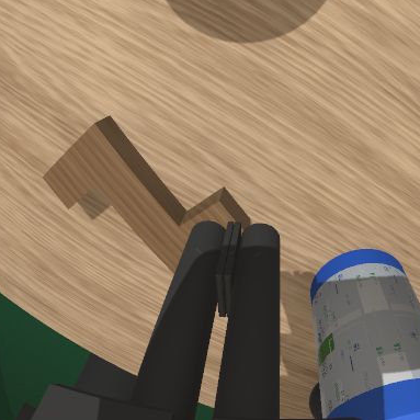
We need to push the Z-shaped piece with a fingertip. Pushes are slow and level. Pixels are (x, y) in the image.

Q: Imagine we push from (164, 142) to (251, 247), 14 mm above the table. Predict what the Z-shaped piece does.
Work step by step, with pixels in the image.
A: In the image, it goes mostly down.
The center of mass is at (141, 198). Projected to the push's height, it's at (138, 202).
The push's line passes right of the center of mass.
Pushing down, right of the center of mass, turns it clockwise.
Answer: It slides, and turns clockwise by about 30° (seen from above).
